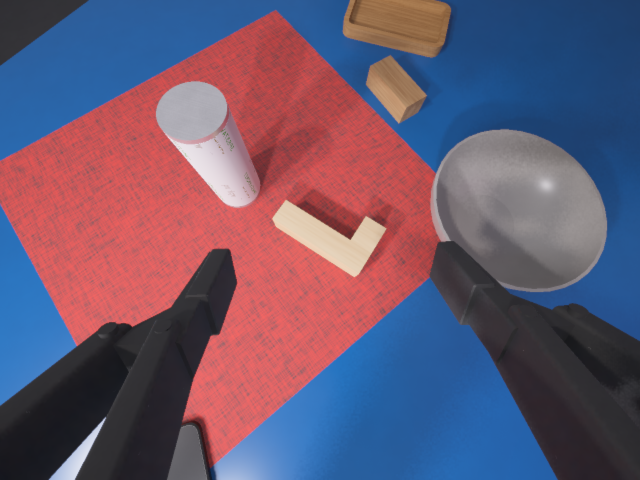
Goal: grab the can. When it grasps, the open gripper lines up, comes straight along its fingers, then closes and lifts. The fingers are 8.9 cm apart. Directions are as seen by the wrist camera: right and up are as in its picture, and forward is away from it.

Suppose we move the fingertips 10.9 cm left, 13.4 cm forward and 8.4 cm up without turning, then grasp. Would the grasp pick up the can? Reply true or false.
true

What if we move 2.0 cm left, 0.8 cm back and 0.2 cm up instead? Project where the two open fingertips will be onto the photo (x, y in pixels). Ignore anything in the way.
[180, 263] and [394, 256]

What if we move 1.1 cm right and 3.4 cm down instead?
[258, 342] and [456, 334]

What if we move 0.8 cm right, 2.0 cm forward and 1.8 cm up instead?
[263, 228] and [432, 223]

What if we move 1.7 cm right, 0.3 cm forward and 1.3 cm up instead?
[274, 238] and [466, 232]

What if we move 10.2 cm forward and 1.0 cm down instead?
[274, 266] and [380, 263]

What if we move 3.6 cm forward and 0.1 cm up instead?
[254, 258] and [406, 253]

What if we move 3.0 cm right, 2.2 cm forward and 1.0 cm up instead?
[304, 243] and [470, 238]
